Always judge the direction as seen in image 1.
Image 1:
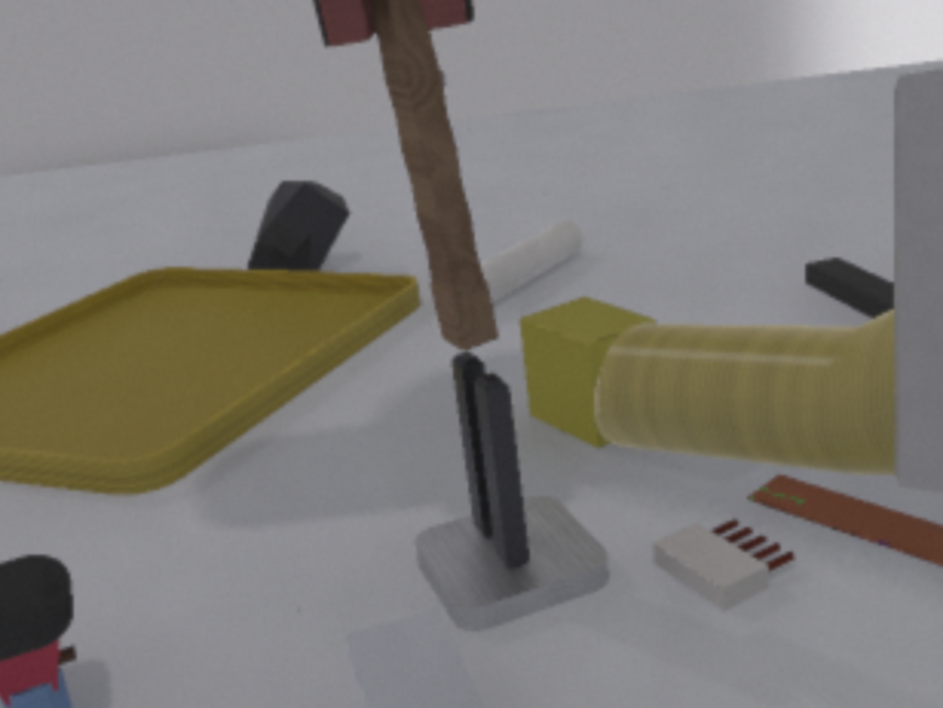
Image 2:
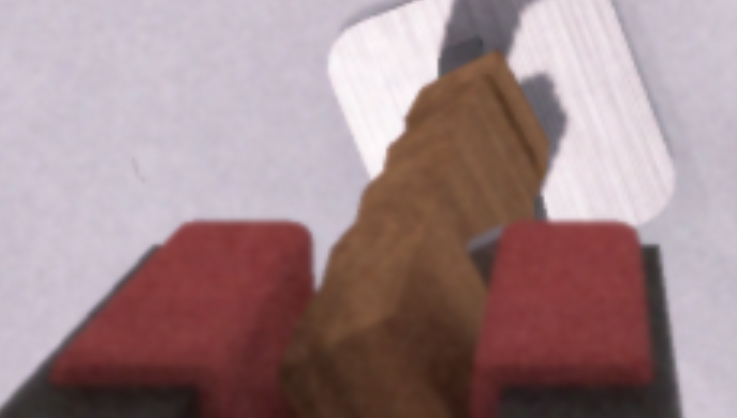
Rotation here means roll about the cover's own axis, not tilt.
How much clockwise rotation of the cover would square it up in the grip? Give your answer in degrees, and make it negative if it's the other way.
27
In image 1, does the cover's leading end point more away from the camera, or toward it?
away
